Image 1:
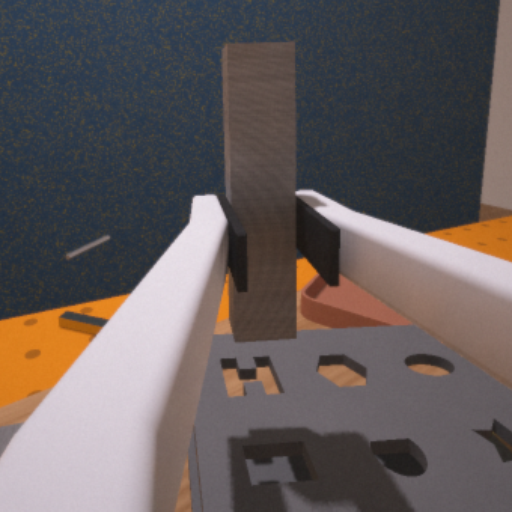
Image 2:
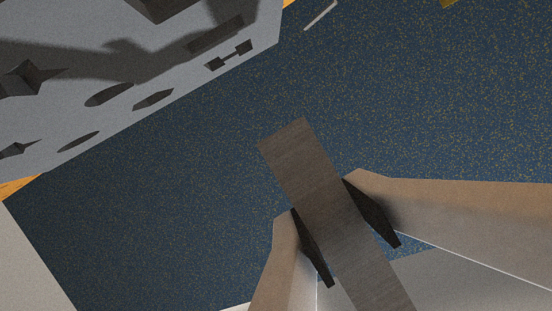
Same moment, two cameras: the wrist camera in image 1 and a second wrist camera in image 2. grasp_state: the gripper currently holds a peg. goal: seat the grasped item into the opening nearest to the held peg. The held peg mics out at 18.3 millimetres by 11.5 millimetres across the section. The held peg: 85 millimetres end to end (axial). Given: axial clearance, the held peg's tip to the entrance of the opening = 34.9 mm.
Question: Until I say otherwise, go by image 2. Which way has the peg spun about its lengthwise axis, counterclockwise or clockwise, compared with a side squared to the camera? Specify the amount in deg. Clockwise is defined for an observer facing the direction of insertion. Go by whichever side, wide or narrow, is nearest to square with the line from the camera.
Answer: 2° clockwise
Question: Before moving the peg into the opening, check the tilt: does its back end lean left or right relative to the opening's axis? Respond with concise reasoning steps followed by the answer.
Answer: Tip at (279, 131)
50 mm back along its center line: (350, 249)
If it were straight, that would be at (345, 252)
The difference has a component of 5.6 px right
At about 2.76 px/mm, that's 5.6 / 2.76 = 2.0 mm
Its back end leans asin(2.0 / 50) = 2° that way, so its tip points left
Answer: right
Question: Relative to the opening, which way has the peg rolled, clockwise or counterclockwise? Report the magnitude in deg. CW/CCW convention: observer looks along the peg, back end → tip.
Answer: 2° clockwise
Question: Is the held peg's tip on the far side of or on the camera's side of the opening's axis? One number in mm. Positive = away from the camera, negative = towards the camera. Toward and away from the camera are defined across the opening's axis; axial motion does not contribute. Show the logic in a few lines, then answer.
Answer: Image 2: tip at (279, 131), opening at (215, 35)
Image 1: tip at (261, 329), opening at (279, 461)
Let g be the gap along the axis, d the offset away from image 2's camera, and s the offset to the right in image 2
s ≈ 3.5 mm
In image 2 it looks 36.4 mm out along the axis: 0.96 g + 0.27 d = 36.4
In image 1 it looks 31.0 mm out along the axis: 0.71 g + 0.67 d - 0.22 s = 31.0
Solving: g = 35.0 mm, d = 10.3 mm
Answer: 10.3
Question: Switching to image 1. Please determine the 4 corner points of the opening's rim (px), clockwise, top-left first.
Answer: (242, 445), (303, 441), (319, 479), (251, 485)
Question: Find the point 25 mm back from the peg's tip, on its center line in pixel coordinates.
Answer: (260, 251)
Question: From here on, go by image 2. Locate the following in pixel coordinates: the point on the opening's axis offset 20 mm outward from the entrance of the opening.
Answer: (247, 95)
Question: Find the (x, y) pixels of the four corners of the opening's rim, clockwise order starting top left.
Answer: (181, 46), (241, 12), (244, 24), (192, 54)
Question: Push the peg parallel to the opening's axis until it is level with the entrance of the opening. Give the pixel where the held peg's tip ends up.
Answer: (229, 37)
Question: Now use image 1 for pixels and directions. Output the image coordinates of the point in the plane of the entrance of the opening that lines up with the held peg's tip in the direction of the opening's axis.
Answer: (258, 432)
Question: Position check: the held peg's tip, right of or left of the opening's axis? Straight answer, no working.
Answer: left
